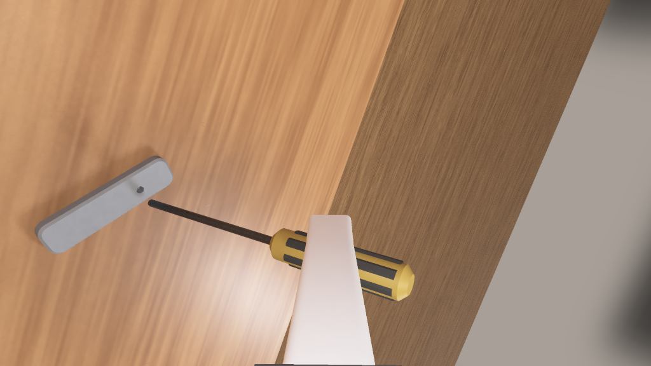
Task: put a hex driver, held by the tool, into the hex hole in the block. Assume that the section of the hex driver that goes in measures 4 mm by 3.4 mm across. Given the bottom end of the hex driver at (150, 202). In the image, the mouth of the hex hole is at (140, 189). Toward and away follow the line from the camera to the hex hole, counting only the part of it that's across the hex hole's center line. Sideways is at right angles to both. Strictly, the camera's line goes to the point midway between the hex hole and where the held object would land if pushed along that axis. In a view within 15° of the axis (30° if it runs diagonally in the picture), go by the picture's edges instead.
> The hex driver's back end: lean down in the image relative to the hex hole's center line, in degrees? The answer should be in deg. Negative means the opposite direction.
-14
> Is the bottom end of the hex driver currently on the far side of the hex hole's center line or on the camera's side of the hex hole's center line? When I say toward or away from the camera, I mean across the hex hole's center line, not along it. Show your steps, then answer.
Tip at (150, 202), hex hole at (140, 189)
Gap along the axis ≈ 3.8 mm
Pushed straight in, it lands at (147, 200)
Its miss has a component of 11.9 px away from the camera
Scale that way ≈ 1.6 px/mm
Offset = 11.9 / 1.6 = 7.4 mm
So: Far side
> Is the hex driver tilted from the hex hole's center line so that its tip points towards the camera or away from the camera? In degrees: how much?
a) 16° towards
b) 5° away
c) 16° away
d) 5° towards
d
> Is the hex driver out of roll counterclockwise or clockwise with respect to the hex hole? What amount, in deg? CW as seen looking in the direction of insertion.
Unclear from this view: somewhere between 26° clockwise and 11° counterclockwise. I'd look again from closer, or from another side.
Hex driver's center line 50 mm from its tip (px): (220, 224)
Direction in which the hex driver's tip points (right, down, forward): [-0.87, -0.20, 0.45]
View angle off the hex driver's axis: 42°
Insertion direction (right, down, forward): [-0.72, -0.35, 0.60]
